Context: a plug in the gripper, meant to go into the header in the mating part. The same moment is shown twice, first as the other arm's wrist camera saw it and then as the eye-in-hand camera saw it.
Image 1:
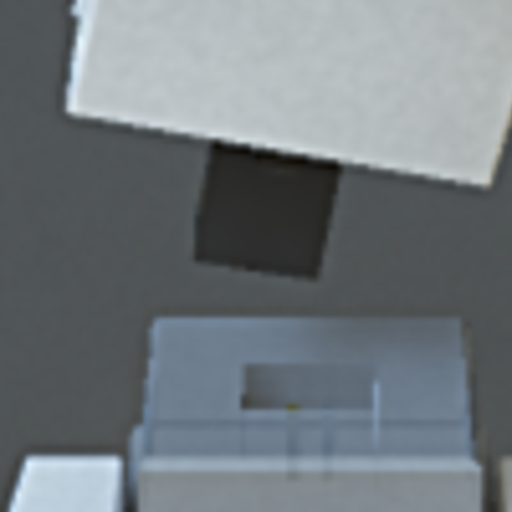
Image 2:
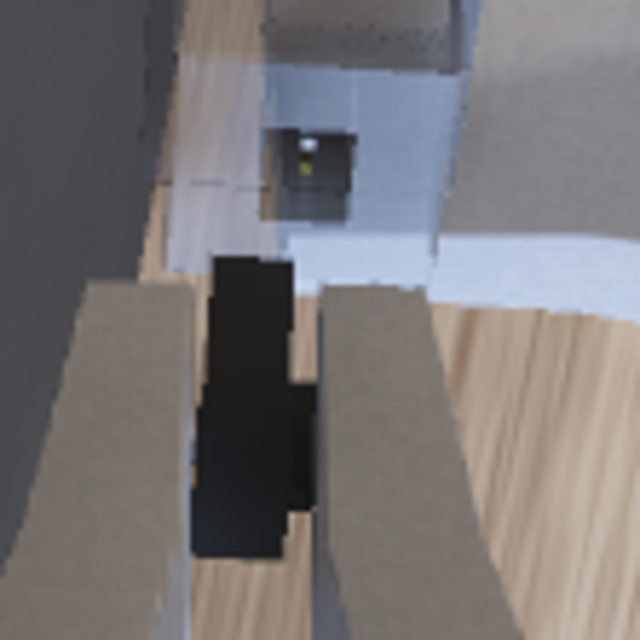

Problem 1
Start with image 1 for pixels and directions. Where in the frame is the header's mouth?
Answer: [310, 385]
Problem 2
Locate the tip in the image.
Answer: [254, 255]
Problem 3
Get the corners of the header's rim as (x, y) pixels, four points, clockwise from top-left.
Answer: [243, 362], [376, 362], [378, 409], [241, 409]
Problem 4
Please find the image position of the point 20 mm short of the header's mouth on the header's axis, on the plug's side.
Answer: [310, 58]
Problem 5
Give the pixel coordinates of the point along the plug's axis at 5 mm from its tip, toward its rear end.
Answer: [271, 175]
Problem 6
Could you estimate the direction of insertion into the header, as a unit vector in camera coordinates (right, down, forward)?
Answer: [0.00, 0.91, 0.42]
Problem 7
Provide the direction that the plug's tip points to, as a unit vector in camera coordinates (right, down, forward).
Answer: [-0.18, 0.90, 0.40]
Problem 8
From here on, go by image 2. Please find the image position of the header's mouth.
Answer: [306, 176]
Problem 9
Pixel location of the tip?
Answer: [249, 304]
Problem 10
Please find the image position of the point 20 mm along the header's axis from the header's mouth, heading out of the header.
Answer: [302, 472]
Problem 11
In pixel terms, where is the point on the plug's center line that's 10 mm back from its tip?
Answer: [243, 428]
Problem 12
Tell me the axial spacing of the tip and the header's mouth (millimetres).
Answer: 6.7
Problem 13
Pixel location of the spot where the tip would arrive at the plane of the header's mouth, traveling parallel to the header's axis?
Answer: [252, 210]
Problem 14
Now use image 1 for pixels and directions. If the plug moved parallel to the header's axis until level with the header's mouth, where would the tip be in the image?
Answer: [255, 359]
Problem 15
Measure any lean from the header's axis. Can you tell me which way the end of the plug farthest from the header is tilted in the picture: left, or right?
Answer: Right
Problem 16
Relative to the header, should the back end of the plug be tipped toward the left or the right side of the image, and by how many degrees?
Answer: Toward the left side, 11 degrees
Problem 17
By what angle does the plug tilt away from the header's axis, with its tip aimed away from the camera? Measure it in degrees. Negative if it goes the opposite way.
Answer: -1
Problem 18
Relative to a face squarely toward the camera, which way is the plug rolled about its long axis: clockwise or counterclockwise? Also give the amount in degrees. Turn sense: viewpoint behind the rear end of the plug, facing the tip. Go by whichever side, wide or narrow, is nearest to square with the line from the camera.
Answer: 5° counterclockwise
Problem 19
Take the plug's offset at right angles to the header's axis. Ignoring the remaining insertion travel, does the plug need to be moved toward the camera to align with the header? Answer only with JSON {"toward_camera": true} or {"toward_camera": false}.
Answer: {"toward_camera": true}
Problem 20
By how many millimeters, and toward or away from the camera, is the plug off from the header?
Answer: 2.9 mm away from the camera.
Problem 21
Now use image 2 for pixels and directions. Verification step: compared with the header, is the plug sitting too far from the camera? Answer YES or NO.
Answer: YES
